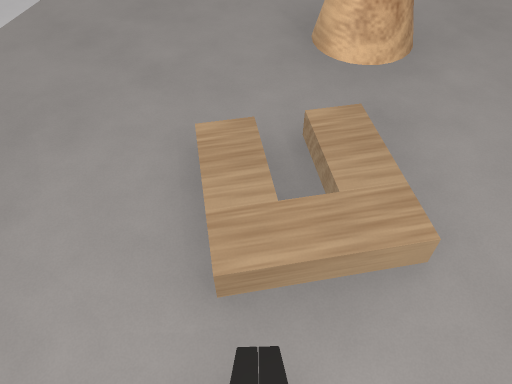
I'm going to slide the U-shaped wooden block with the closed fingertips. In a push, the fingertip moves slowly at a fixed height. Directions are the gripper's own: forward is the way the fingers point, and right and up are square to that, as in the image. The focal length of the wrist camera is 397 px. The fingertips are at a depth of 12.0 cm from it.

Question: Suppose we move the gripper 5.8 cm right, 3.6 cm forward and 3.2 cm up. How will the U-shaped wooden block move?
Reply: It slides, and turns counterclockwise by about 15° (seen from above).
